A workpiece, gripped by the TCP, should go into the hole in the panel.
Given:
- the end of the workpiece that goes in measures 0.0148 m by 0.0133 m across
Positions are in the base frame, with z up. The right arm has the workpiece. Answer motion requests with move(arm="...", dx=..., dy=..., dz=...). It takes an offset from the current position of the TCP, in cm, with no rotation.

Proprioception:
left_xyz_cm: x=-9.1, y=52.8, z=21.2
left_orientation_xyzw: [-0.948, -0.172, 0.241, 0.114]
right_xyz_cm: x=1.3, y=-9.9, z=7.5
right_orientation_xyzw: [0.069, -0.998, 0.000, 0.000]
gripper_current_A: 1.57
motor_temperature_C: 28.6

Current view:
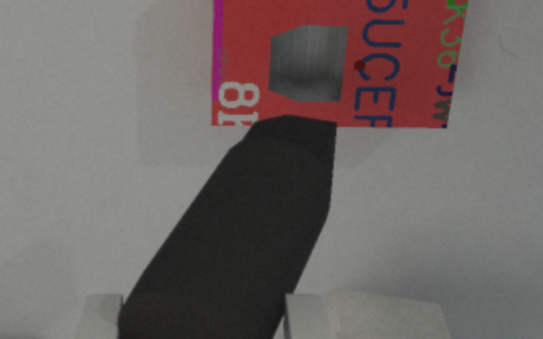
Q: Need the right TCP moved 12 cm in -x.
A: move(arm="right", dx=-12.0, dy=0.0, dz=0.0)
